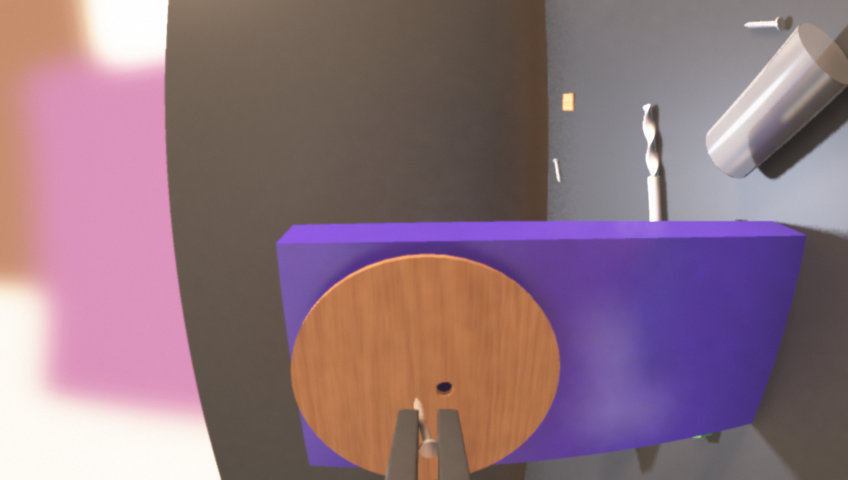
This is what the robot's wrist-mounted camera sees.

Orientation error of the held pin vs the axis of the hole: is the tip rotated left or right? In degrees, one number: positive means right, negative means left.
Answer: -8
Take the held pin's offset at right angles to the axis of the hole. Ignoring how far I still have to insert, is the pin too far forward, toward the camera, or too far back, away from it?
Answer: It's too far back.
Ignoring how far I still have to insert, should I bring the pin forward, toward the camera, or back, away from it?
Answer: I should bring it forward.
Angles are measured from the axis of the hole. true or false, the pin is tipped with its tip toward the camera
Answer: false
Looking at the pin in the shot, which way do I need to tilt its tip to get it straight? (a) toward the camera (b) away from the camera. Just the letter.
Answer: a
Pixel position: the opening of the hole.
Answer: [444, 389]
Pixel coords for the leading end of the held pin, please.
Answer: [416, 398]
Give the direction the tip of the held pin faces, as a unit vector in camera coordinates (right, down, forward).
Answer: [-0.14, -0.24, 0.96]
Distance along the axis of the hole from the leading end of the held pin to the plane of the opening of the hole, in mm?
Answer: 2.8 mm
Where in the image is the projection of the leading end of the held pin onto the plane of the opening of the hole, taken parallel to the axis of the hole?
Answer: [416, 393]
